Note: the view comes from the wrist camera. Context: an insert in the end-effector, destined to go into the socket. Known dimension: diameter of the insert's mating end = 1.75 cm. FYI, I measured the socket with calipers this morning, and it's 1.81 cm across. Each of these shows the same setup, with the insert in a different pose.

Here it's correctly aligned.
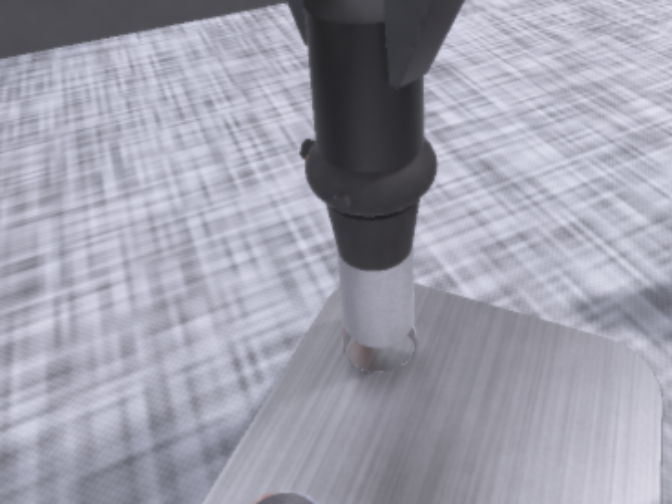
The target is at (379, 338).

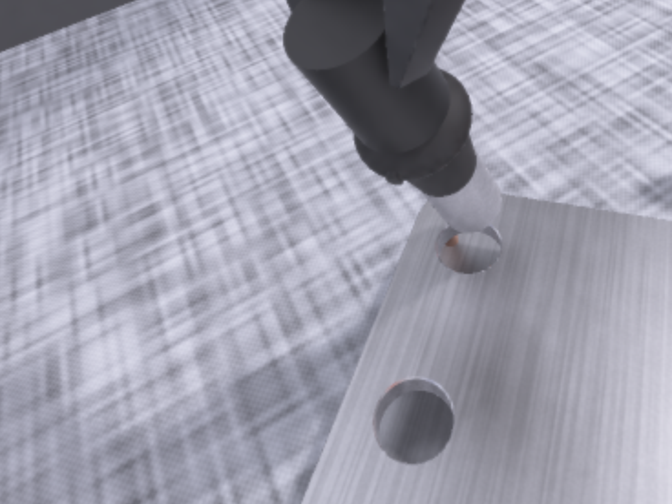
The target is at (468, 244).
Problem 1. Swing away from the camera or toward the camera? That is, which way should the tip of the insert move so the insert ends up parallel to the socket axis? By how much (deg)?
toward, 15°
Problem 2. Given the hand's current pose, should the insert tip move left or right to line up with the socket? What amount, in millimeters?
left, 2.8 mm

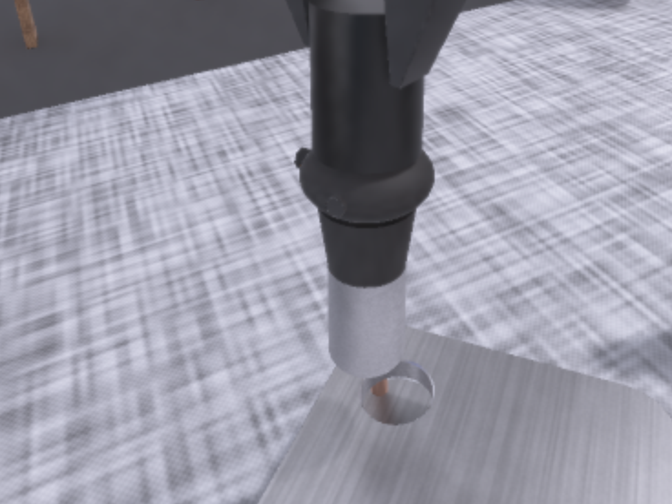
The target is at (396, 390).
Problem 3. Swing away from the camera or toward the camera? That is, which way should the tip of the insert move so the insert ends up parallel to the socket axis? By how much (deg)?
away, 3°
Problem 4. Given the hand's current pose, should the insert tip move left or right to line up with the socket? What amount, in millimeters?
right, 6.3 mm

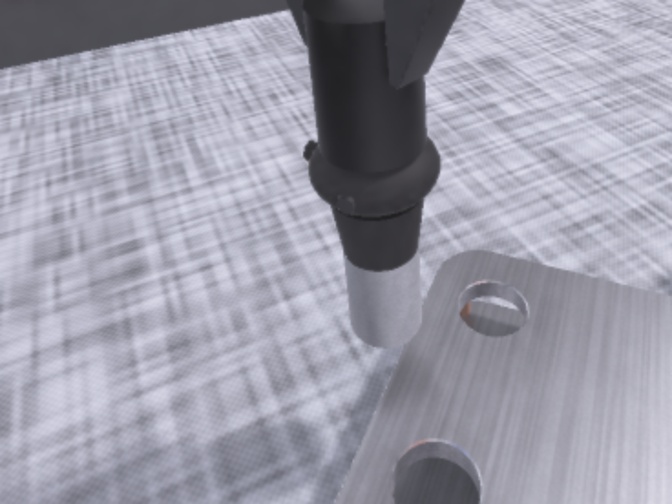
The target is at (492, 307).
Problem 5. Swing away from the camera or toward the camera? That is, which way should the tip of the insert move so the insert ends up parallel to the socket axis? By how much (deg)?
0°
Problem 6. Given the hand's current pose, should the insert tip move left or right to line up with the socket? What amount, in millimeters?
right, 26.8 mm

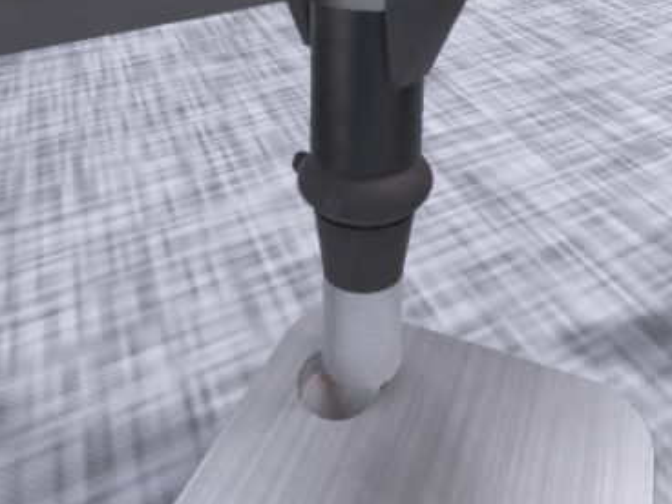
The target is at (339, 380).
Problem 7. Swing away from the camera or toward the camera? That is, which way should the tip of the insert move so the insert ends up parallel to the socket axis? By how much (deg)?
away, 10°
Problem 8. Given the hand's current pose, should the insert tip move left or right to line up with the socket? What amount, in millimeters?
left, 5.1 mm

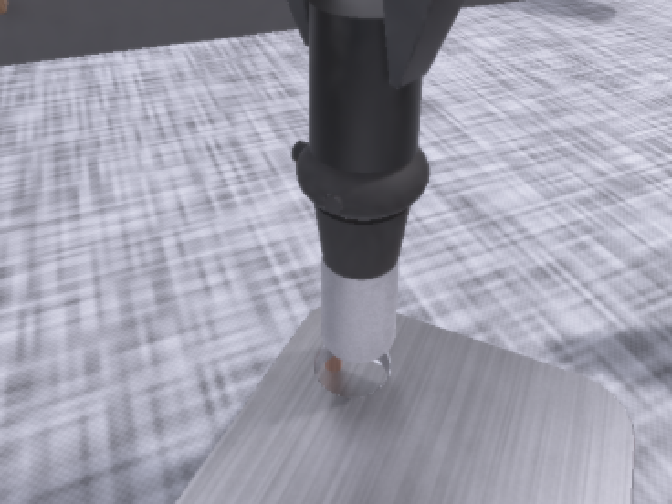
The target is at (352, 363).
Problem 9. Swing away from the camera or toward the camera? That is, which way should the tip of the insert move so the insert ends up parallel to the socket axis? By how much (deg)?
0°
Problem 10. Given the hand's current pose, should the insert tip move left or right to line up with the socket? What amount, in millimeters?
left, 1.2 mm
